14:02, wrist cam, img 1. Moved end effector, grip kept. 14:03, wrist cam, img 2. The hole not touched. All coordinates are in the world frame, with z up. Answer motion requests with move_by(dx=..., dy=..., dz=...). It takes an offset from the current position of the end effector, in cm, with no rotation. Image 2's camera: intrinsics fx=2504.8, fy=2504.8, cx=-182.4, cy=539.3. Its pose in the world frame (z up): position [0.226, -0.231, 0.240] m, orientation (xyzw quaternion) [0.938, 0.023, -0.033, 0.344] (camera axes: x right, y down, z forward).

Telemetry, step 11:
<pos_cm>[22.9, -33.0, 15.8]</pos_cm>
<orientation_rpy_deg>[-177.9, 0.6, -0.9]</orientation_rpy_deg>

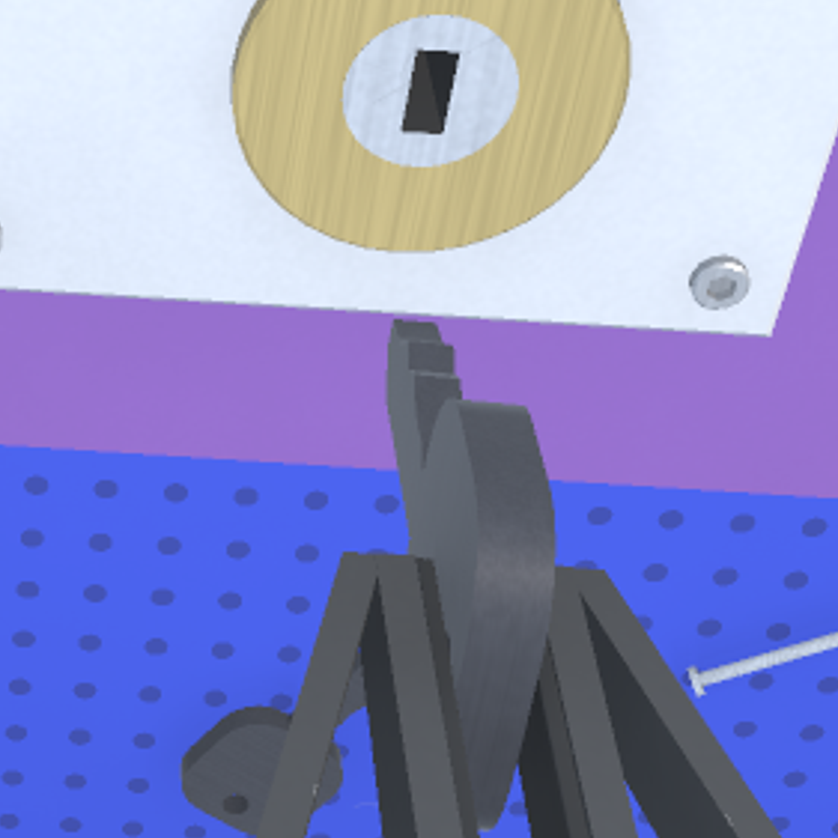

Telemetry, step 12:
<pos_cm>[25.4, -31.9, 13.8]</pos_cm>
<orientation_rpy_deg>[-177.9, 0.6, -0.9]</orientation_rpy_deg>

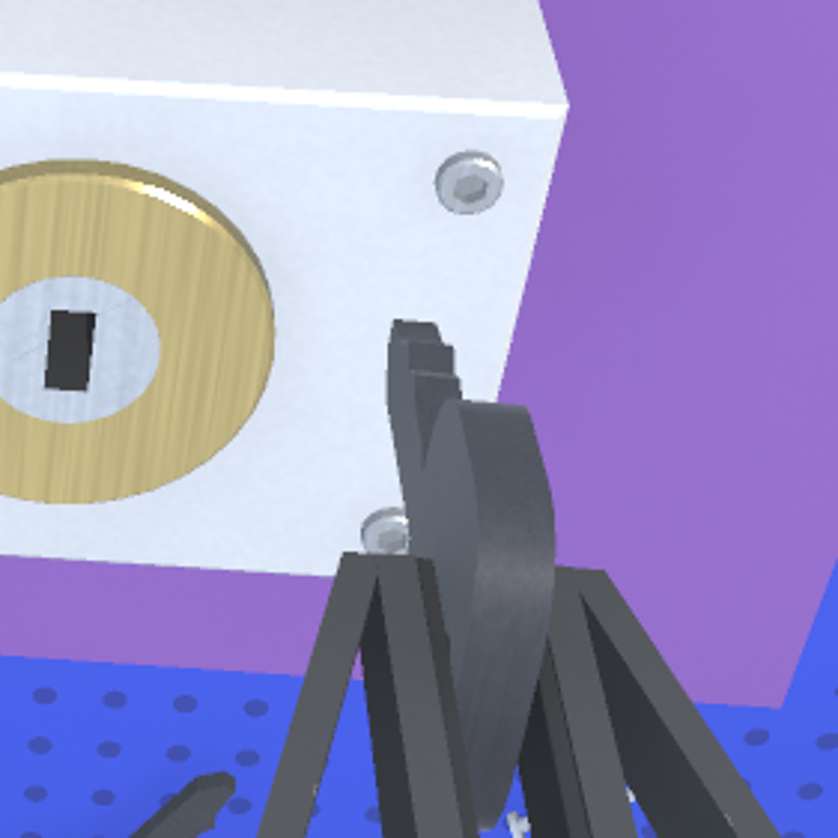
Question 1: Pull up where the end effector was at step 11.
[22.9, -33.0, 15.8]
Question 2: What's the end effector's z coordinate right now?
13.8
